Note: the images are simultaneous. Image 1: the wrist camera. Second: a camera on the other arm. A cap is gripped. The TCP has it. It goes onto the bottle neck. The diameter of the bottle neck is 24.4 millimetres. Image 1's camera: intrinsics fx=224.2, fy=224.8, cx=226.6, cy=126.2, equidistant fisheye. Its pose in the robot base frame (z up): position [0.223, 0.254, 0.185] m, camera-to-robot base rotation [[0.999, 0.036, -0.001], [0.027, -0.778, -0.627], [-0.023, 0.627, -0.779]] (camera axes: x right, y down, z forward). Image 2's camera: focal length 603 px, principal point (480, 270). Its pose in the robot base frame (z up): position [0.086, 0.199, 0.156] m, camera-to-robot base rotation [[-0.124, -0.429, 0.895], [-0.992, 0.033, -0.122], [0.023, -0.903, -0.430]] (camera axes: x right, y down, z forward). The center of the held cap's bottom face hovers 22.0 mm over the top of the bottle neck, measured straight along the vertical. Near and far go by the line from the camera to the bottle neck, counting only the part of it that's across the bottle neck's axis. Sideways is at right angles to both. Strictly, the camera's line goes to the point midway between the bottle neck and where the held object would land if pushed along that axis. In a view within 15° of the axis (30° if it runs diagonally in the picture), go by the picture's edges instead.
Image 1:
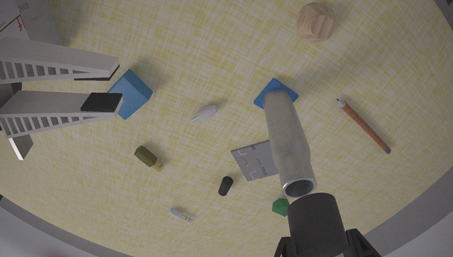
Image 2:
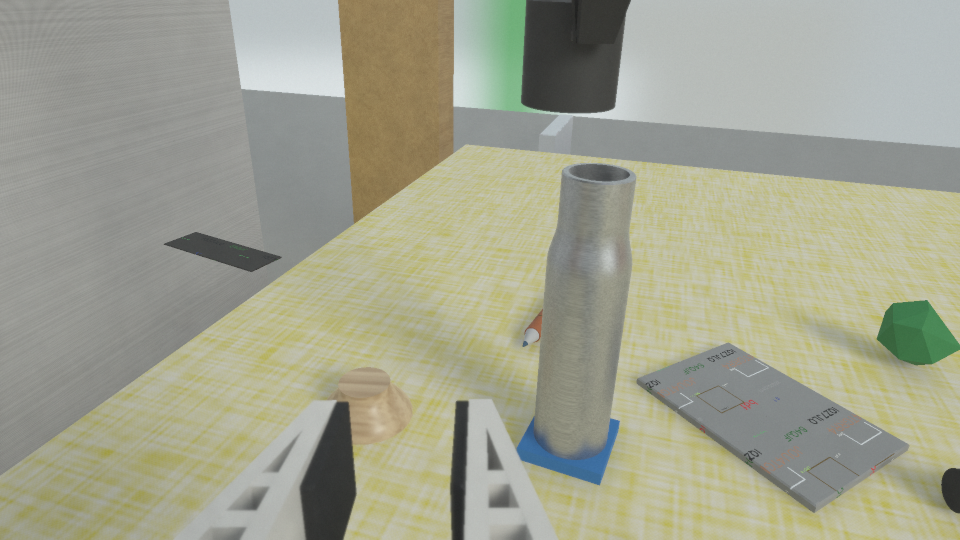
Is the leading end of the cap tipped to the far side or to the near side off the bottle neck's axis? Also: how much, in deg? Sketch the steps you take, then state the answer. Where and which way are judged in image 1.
Leading end at (311, 206)
20 mm back along its center line: (318, 238)
If it were straight, that would be at (318, 238)
The difference has a component of 0.0 px to the far side
At about 0.63 px/mm, that's 0.0 / 0.63 = 0.0 mm
Its back end leans asin(0.0 / 20) = 0° that way
So: 0 degrees
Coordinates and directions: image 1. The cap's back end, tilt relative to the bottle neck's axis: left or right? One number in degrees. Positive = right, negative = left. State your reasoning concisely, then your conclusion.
Leading end at (311, 206)
20 mm back along its center line: (318, 238)
If it were straight, that would be at (318, 238)
The difference has a component of 0.0 px right
At about 1.89 px/mm, that's 0.0 / 1.89 = 0.0 mm
Its back end leans asin(0.0 / 20) = 0° that way
So: 0
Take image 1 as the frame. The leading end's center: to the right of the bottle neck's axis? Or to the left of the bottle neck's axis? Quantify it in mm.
4.7 mm right
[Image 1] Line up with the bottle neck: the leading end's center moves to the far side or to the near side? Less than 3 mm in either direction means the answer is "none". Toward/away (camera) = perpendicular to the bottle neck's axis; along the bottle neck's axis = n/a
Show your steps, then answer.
Image 1: leading end at (311, 206), bottle neck at (299, 188)
Image 2: leading end at (567, 104), bottle neck at (599, 172)
Let g be the gap along the axis, d the offset away from image 1's camera, and s the offset to the right in image 1
s ≈ 4.7 mm
In image 1 it looks 11.9 mm out along the axis: 0.84 g + 0.55 d - 0.01 s = 11.9
In image 2 it looks -11.9 mm across the axis (right is positive): 0.74 d - 0.68 s = -11.9
Solving: g = 21.9 mm, d = -11.8 mm
So: far side
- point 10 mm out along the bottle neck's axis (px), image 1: (302, 201)
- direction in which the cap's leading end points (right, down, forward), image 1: [0.02, -0.63, 0.78]
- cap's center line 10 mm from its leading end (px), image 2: (570, 70)
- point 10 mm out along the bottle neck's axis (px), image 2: (602, 142)
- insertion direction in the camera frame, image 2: [-0.02, 0.90, 0.43]
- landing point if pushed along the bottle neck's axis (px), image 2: (561, 173)
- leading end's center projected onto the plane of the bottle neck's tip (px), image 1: (304, 177)
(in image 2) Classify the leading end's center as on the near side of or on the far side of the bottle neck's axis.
near side
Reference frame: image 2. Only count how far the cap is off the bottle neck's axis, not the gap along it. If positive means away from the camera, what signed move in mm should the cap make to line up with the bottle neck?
+4.1 mm
